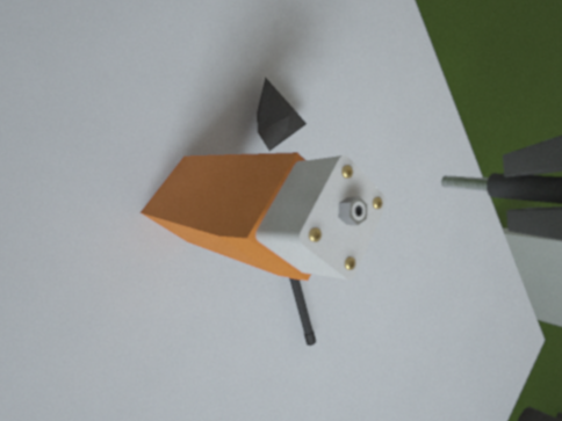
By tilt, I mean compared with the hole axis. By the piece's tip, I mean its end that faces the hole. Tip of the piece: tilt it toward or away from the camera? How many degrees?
Toward, 4.5°
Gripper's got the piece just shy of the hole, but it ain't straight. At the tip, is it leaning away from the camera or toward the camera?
Away
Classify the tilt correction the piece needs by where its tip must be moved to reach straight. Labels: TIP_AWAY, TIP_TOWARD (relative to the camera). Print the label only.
TIP_TOWARD
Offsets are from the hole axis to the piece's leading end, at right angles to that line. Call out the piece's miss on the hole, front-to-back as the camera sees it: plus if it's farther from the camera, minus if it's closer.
+6.1 mm
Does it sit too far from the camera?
Yes.
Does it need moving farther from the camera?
No.
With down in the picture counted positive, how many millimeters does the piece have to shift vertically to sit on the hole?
9.2 mm
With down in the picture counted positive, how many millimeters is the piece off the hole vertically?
-9.2 mm
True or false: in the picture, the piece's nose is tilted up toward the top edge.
True
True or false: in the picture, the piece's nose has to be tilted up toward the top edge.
False
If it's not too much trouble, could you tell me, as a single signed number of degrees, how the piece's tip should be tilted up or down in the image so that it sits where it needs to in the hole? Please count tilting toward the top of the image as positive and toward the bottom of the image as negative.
-6.6°
